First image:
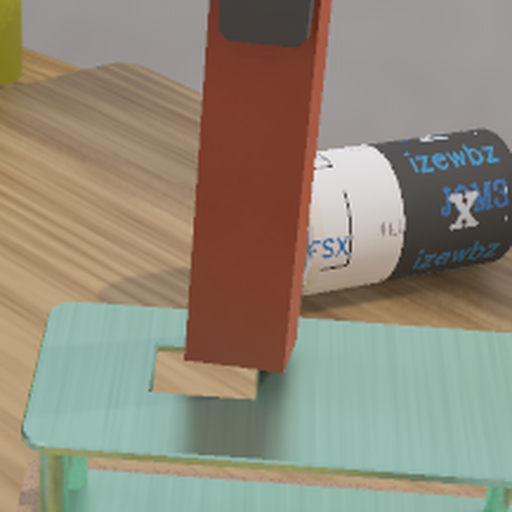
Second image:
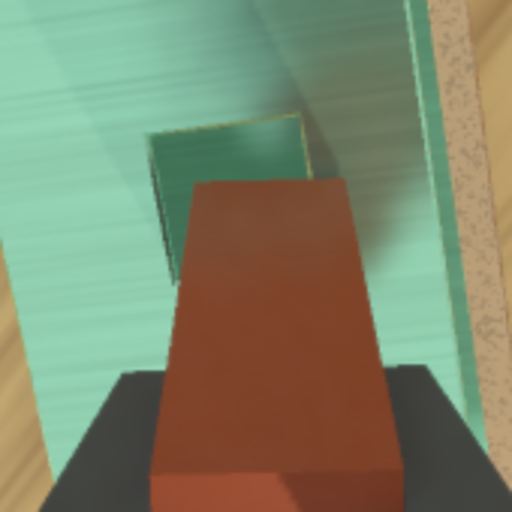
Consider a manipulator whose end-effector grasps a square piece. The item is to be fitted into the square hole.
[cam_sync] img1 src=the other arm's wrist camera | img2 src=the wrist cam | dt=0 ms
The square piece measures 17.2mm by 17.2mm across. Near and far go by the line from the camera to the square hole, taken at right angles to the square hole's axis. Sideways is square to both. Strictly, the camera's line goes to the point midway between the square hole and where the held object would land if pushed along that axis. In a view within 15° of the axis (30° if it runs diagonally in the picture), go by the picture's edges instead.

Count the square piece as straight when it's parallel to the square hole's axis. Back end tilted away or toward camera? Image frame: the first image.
away
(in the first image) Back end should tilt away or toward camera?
toward
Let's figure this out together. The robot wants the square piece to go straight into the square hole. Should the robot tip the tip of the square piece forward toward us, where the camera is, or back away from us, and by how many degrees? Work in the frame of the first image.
Back away from us, 8 degrees.
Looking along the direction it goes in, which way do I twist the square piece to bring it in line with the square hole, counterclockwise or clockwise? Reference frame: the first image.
Twist it 8° counterclockwise.
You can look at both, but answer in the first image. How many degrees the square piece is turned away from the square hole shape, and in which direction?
8° clockwise
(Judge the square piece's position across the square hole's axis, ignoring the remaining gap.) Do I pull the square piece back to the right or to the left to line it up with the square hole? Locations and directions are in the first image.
left
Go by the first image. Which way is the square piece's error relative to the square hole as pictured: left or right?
Right
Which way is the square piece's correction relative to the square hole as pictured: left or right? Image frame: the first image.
Left
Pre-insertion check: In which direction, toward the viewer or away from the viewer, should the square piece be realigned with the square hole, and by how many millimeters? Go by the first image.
Toward the viewer, 4 mm
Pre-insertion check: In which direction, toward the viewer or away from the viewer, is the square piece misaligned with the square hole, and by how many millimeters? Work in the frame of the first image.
Away from the viewer, 4 mm
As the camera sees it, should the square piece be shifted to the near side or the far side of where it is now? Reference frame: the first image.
the near side
